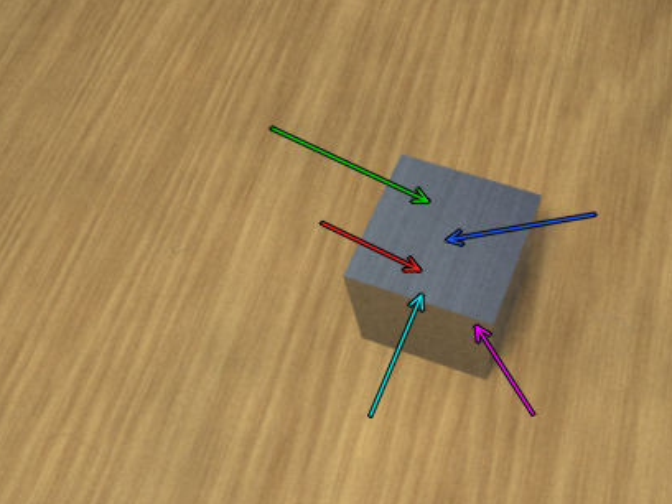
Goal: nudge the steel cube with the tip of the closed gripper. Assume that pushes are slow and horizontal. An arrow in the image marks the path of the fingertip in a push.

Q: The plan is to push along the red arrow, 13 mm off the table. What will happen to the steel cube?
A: It slides along with almost no turn.
